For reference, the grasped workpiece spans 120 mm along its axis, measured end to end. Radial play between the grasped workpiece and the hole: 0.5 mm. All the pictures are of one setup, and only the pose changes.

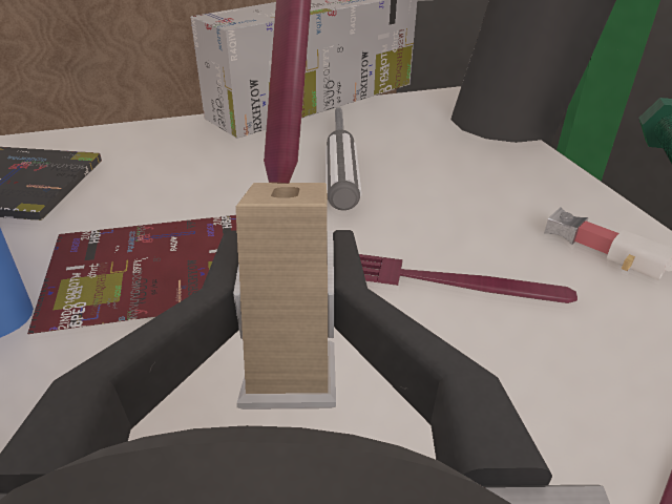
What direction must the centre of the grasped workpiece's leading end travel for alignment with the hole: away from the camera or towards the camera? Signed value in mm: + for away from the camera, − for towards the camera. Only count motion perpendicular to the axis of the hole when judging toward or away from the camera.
-0.6
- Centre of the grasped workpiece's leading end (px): (278, 182)
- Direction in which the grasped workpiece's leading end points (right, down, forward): [-0.09, 0.99, 0.07]

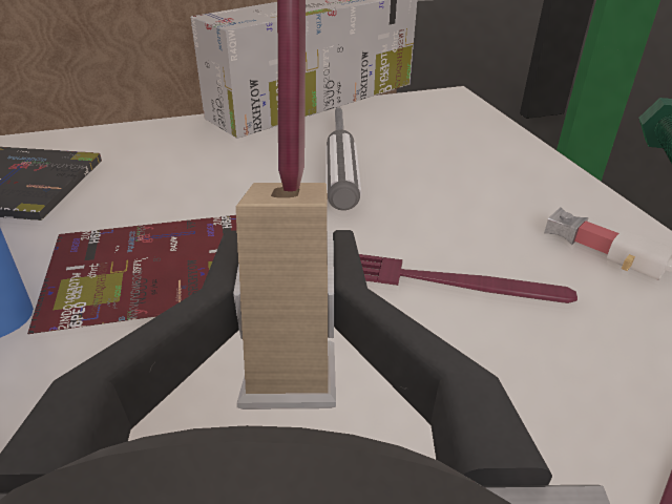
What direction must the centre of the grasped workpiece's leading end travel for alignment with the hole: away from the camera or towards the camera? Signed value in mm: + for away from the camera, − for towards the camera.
-1.5
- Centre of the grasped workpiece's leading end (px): (291, 189)
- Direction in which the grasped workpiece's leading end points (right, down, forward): [-0.02, 0.97, 0.25]

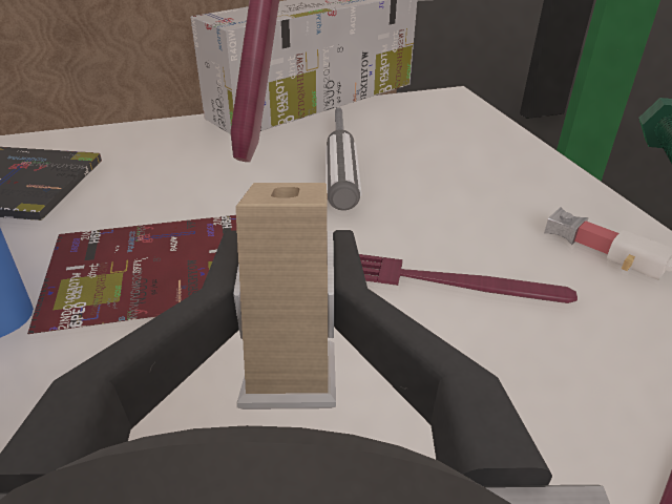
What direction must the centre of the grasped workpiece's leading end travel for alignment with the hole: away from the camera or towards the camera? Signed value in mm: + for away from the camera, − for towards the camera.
+2.3
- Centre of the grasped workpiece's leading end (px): (241, 159)
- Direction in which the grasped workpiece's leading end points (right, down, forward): [-0.15, 0.99, 0.04]

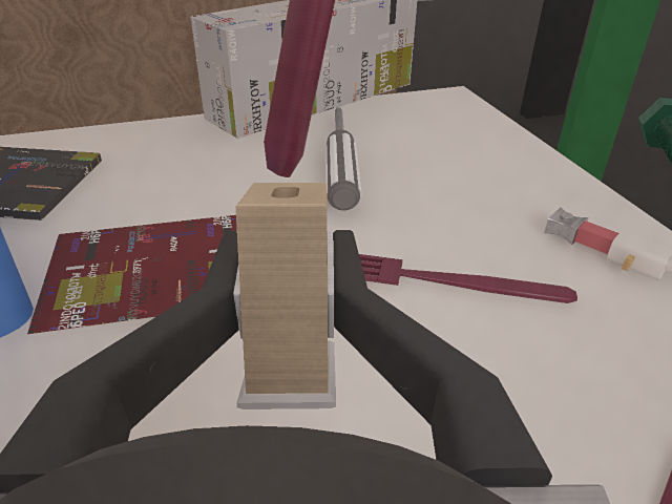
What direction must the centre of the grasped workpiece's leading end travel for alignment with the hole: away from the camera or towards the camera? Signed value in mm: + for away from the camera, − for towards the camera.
+12.6
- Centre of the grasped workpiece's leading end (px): (278, 172)
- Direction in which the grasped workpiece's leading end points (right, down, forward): [-0.22, 0.93, 0.30]

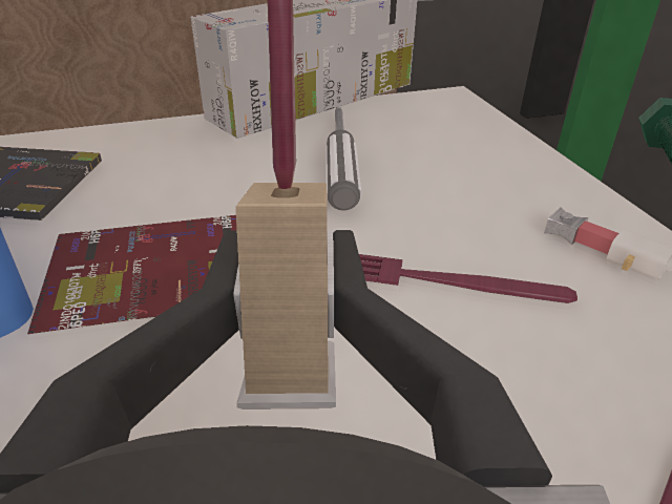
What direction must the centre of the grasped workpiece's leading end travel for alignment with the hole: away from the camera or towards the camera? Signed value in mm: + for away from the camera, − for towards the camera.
0.0
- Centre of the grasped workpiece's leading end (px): (285, 185)
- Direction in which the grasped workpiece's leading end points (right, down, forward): [0.00, 0.96, 0.29]

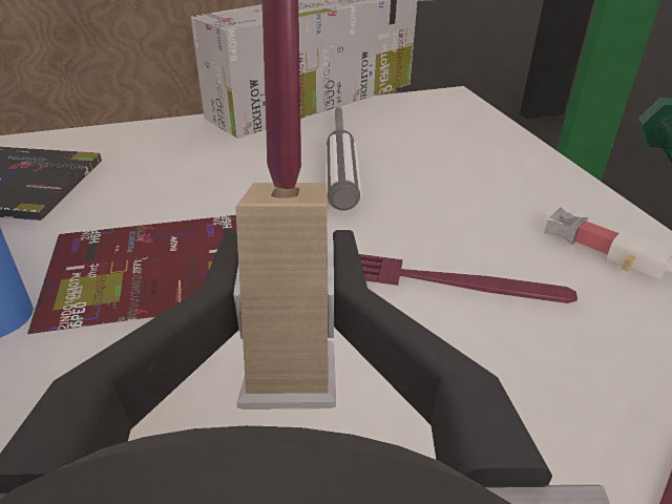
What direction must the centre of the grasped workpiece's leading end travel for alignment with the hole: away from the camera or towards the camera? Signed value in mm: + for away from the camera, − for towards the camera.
+1.4
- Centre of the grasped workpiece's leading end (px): (284, 187)
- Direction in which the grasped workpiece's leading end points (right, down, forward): [0.01, 0.98, 0.20]

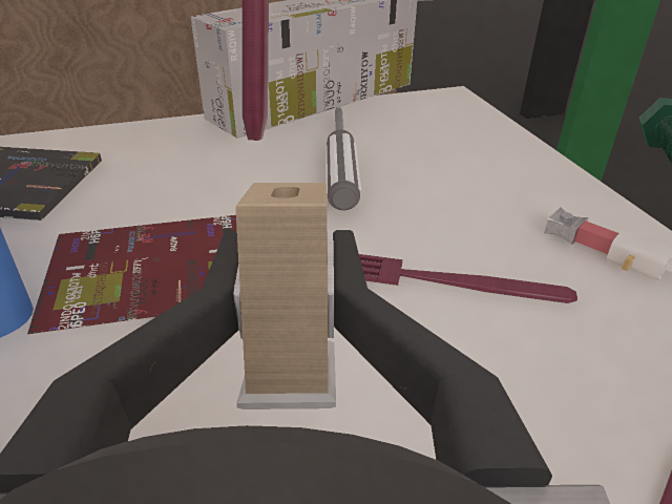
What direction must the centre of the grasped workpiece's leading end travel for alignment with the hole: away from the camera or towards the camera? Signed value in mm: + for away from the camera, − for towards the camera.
-2.8
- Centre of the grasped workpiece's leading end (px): (255, 139)
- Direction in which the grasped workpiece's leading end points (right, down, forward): [-0.04, 0.96, 0.27]

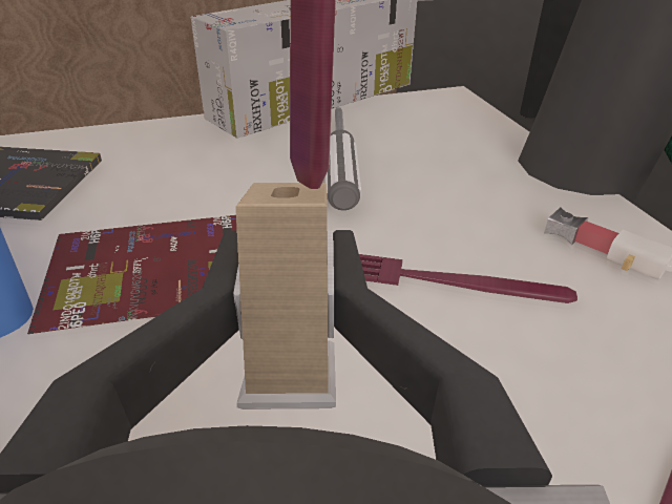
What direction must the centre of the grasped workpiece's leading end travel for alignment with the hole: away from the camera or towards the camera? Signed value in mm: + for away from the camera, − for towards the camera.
+2.3
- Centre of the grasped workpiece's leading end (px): (308, 183)
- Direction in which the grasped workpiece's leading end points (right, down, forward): [-0.04, 0.90, 0.44]
